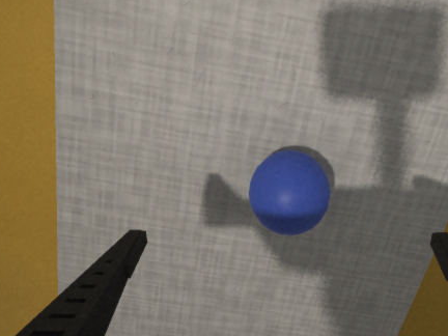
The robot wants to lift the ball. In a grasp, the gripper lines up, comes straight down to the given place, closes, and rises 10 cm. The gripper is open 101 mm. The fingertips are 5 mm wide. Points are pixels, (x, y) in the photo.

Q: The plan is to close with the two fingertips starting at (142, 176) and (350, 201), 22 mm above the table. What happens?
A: It's held firmly, and lifts cleanly.
